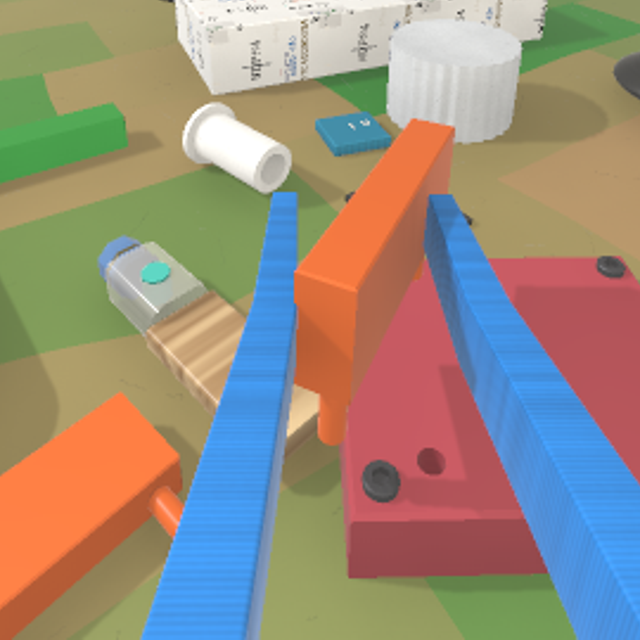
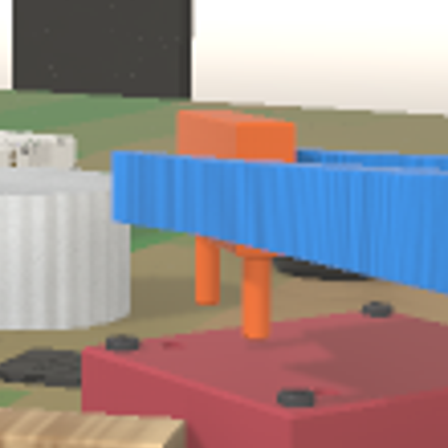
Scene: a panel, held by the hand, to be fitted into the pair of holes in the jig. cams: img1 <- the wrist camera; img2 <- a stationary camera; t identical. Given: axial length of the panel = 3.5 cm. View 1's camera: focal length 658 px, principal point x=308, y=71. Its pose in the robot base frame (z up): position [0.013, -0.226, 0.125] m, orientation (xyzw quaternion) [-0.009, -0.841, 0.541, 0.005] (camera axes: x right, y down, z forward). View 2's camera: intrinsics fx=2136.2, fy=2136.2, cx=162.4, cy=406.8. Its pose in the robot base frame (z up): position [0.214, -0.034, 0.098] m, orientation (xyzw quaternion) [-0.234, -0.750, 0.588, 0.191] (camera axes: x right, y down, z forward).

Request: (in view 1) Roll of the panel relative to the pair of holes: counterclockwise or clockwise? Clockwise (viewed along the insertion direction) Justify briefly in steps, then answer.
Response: Across its lower end, its midline runs from x=366, y=339 to x=388, y=347
Matched to the pair of holes, that would run from x=365, y=343 to x=389, y=343
So it's rolled about 26° clockwise
Answer: Clockwise
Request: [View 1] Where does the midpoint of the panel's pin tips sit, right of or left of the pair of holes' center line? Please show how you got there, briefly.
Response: Lower end at x=377, y=343, pair of holes at x=410, y=358
Gap along the axis ≈ 10.2 mm
Pushed straight in, it lands at x=375, y=382
Its miss has a component of 33.7 px left
Scale that way ≈ 5.1 px/mm
Offset = 33.7 / 5.1 = 6.6 mm
Answer: Left
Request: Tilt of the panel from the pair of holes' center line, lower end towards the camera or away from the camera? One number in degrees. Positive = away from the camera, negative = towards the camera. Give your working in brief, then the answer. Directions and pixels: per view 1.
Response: If it were straight, the panel would be seen about 43° from end-on
It's seen about 47° from end-on
Its upper end leans 47 - 43 = 4° away from the camera, so its lower end points towards the camera
Answer: -4
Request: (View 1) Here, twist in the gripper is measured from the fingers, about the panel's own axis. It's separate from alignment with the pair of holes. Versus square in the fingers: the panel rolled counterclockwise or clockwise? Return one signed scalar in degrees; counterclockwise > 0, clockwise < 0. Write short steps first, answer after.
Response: Across its lower end, its midline runs from x=366, y=339 to x=388, y=347
Square in the fingers, that would run from x=365, y=343 to x=389, y=343
So it's rolled about 26° clockwise
Answer: -26
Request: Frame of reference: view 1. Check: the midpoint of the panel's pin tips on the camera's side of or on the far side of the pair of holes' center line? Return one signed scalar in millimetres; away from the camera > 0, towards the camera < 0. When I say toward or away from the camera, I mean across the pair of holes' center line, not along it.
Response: -7.0
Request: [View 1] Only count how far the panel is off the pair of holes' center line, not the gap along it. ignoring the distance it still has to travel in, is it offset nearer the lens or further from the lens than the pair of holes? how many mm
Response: nearer the lens, 7.0 mm
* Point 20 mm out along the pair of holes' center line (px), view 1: x=417, y=281
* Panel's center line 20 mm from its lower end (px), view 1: x=384, y=255
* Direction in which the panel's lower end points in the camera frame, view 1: [-0.03, 0.93, 0.36]
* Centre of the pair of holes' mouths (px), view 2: x=246, y=367
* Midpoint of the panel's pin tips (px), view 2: x=230, y=320
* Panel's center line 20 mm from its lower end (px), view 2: x=231, y=203
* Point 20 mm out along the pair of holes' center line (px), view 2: x=248, y=254
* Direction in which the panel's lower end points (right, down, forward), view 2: [0.00, 0.98, 0.17]
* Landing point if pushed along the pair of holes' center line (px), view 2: x=229, y=379
